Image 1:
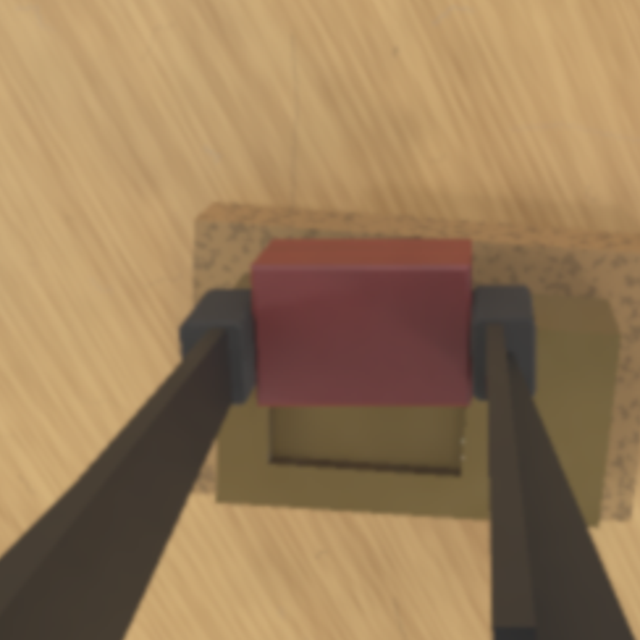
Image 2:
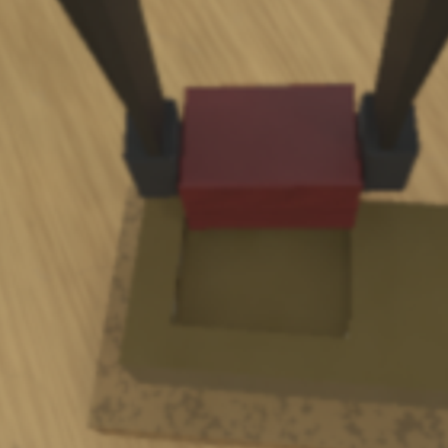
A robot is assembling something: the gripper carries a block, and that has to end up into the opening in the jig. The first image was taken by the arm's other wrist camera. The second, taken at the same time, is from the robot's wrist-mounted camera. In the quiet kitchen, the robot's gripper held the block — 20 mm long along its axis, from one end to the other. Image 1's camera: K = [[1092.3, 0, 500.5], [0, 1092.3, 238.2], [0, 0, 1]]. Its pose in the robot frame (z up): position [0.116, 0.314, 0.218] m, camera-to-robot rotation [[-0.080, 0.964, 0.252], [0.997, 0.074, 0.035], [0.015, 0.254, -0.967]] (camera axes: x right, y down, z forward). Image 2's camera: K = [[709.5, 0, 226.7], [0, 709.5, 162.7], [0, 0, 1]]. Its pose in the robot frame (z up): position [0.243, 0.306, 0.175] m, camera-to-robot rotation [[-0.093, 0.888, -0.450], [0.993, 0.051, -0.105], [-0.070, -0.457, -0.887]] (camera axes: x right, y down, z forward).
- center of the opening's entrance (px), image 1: (367, 409)
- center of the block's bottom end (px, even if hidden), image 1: (374, 303)
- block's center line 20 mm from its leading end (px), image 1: (362, 337)
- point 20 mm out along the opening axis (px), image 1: (355, 459)
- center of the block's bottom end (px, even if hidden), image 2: (270, 181)
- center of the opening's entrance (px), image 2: (263, 272)
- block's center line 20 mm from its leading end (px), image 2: (269, 132)
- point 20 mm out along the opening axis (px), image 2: (260, 236)
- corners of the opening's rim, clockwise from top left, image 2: (185, 212), (351, 222), (349, 338), (170, 324)
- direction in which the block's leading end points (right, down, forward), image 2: [0.07, 0.49, 0.87]
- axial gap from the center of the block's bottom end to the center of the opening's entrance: 0.0007 m
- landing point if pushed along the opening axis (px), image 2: (270, 182)
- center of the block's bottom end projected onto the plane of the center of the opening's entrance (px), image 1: (374, 301)
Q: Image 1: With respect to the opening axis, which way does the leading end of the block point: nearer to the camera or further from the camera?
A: further
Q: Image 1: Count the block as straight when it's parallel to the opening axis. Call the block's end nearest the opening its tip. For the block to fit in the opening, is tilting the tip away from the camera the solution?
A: No
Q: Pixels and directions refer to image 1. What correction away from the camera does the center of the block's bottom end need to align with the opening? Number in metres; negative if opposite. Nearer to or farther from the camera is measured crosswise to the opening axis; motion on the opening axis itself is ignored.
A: 0.0199
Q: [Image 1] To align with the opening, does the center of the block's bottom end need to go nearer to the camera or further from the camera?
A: further
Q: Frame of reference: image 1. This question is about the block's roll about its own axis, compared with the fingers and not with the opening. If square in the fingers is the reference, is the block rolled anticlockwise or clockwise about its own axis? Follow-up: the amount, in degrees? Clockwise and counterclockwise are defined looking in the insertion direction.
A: clockwise, 1°
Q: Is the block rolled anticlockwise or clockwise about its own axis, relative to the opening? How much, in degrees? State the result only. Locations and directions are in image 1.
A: anticlockwise, 4°
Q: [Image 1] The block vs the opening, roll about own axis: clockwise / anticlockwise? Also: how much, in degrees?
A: anticlockwise, 4°
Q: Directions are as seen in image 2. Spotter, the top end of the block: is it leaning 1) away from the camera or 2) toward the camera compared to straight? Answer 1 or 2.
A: 1
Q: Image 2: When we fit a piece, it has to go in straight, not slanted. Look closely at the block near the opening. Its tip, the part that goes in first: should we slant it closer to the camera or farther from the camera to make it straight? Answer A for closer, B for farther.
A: B
